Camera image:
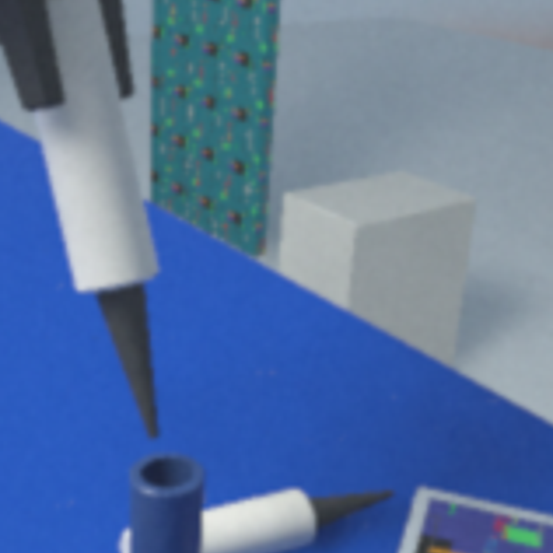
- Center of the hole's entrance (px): (167, 472)
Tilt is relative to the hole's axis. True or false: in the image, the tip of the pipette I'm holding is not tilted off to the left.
True
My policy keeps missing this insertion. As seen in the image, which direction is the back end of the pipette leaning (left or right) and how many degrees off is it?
Left, 13.6 degrees
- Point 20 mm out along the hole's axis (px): (168, 397)
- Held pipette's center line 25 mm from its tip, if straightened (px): (155, 338)
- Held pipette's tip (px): (154, 437)
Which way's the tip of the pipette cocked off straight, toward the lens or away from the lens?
Toward
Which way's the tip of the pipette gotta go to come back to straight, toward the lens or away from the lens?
Away
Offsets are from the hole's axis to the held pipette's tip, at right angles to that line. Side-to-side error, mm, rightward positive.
-3.1 mm
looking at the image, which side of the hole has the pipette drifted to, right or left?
left
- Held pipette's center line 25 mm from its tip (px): (129, 331)
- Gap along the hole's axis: 9.7 mm
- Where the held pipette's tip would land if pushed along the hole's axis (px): (153, 473)
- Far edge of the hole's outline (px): (167, 457)
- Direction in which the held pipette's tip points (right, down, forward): [0.21, 0.97, 0.13]
